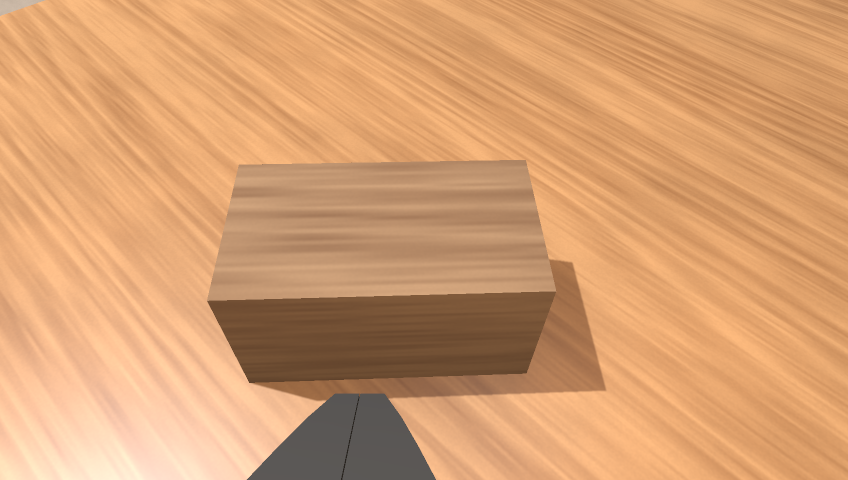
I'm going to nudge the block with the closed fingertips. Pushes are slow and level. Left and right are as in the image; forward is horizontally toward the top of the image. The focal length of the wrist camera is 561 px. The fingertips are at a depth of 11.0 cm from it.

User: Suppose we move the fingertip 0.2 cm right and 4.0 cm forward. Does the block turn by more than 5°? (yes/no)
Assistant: no
